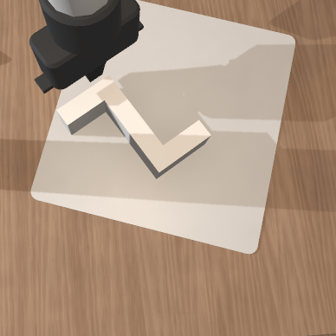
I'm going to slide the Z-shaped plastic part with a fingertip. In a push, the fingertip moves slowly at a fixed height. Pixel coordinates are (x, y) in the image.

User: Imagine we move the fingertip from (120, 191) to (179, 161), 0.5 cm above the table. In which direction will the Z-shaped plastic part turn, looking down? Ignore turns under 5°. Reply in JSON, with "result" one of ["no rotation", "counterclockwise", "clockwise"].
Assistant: {"result": "counterclockwise"}
